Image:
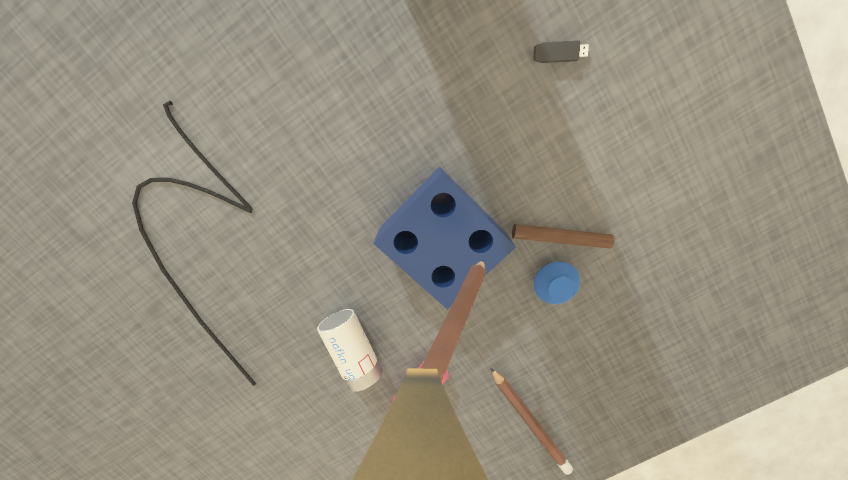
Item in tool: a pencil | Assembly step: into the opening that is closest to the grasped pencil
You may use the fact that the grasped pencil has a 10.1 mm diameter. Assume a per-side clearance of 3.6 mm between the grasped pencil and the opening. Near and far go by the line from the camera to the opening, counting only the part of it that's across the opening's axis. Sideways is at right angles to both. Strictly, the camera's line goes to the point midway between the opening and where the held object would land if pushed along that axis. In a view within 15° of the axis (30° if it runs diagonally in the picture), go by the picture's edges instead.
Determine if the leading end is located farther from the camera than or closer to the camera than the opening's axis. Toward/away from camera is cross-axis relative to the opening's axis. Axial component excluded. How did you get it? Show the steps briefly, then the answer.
Leading end at (482, 260), opening at (480, 241)
Gap along the axis ≈ 40.0 mm
Pushed straight in, it lands at (475, 241)
Its miss has a component of 2.2 px closer to the camera
Scale that way ≈ 1.33 px/mm
Offset = 2.2 / 1.33 = 1.7 mm
Final answer: Closer

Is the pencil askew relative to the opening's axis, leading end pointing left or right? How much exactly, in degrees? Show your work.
Leading end at (482, 260)
50 mm back along its center line: (465, 299)
If it were straight, that would be at (496, 295)
The difference has a component of 30.5 px left
At about 1.99 px/mm, that's 30.5 / 1.99 = 15.3 mm
Its back end leans asin(15.3 / 50) = 18° that way, so its leading end points right
Final answer: Right, 18°

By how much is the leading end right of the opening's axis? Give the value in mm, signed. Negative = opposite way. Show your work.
Leading end at (482, 260), opening at (480, 241)
Gap along the axis ≈ 40.0 mm
Pushed straight in, it lands at (475, 241)
Its miss has a component of 5.1 px left
Scale that way ≈ 1.42 px/mm
Offset = 5.1 / 1.42 = 3.6 mm
Final answer: -3.6
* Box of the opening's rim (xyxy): [468, 229, 493, 253]
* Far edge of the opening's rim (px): (485, 252)
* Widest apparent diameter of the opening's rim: 25 px
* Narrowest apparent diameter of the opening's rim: 23 px
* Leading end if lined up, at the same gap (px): (489, 261)
